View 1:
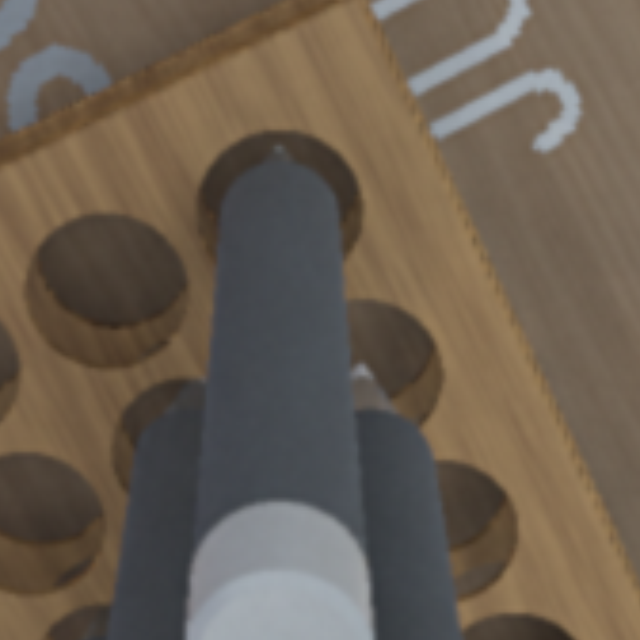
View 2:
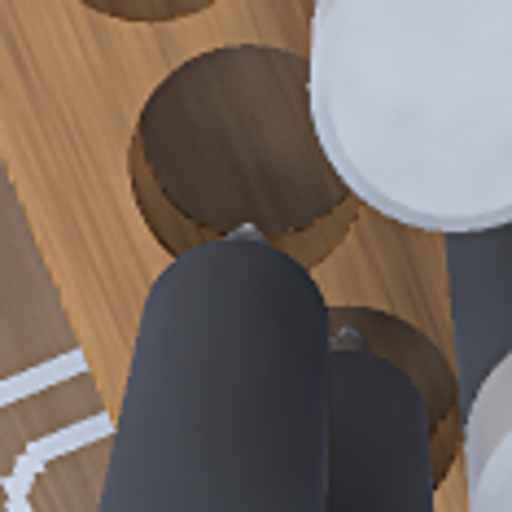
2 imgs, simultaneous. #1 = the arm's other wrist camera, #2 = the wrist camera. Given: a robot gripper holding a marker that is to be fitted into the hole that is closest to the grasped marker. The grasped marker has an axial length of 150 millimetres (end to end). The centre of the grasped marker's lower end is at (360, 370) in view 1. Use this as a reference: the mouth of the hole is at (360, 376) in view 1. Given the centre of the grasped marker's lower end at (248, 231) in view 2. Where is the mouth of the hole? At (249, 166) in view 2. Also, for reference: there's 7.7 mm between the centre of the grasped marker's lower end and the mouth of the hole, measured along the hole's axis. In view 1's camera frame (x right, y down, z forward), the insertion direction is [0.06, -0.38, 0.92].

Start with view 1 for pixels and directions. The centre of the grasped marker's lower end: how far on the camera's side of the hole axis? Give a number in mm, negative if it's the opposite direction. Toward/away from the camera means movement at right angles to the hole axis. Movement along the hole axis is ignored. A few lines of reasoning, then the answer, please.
View 1: leading end at (360, 370), hole at (360, 376)
View 2: leading end at (248, 231), hole at (249, 166)
Let g be the gap along the axis, d the offset away from view 1's camera, and s the offset to the right in view 1
s ≈ 0.0 mm
In view 1 it looks -0.8 mm out along the axis: 0.35 g + 0.94 d = -0.8
In view 2 it looks 5.4 mm out along the axis: 0.22 g - 0.96 d + 0.15 s = 5.4
Solving: g = 7.9 mm, d = -3.8 mm
Answer: +3.8
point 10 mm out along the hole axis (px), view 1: (363, 405)
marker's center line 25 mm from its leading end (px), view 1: (367, 446)
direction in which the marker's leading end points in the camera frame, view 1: [0.06, -0.38, 0.92]
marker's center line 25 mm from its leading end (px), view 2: (238, 309)
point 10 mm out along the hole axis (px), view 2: (246, 193)
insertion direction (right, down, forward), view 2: [0.00, -0.43, 0.90]
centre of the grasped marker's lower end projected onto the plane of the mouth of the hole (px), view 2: (250, 210)
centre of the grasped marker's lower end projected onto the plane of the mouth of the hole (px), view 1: (358, 348)
